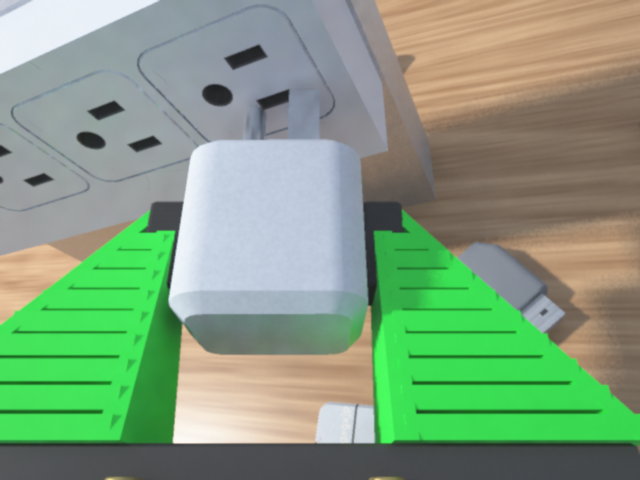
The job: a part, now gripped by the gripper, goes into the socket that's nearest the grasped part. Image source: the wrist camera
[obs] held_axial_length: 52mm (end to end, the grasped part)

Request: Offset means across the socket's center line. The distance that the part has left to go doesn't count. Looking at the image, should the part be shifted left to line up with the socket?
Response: Yes
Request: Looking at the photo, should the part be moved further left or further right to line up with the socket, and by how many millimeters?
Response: Further left, 9.4 mm
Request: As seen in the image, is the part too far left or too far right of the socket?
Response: Too far right
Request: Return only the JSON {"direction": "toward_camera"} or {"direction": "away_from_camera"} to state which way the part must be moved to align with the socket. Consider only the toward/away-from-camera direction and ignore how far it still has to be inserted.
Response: {"direction": "toward_camera"}
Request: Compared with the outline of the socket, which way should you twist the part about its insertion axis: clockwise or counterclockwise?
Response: Twist it counterclockwise.
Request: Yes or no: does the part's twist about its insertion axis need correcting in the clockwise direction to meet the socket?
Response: No
